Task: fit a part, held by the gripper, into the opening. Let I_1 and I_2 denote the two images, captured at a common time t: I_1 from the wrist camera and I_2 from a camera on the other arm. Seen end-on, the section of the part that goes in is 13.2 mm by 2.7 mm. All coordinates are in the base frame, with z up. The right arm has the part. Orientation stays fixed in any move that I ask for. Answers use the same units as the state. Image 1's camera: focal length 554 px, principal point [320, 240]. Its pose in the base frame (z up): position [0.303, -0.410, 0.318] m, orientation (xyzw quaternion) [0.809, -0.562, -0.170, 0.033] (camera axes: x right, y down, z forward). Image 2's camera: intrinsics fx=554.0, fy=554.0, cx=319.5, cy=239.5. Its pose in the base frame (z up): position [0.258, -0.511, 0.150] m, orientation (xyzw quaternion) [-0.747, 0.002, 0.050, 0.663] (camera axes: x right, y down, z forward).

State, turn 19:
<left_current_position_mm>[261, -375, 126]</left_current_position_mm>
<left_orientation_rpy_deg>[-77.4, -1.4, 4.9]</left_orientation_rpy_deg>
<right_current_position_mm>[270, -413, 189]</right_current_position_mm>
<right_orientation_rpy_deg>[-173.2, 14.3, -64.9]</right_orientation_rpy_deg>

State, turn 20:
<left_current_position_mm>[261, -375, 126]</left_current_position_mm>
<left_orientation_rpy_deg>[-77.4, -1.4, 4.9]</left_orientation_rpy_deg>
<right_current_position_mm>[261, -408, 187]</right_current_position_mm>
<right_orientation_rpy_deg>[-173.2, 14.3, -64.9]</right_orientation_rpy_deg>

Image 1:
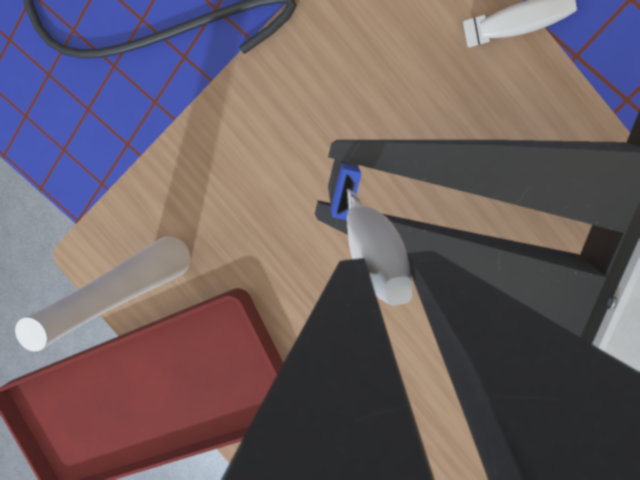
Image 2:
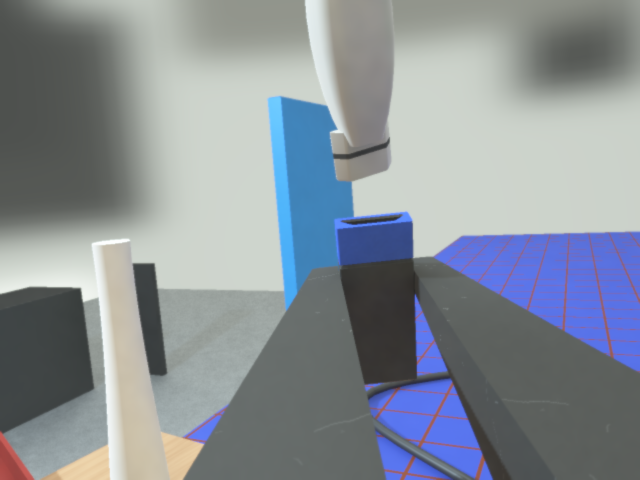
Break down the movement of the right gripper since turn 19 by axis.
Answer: [-9, 5, -2]
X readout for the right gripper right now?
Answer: 261 mm
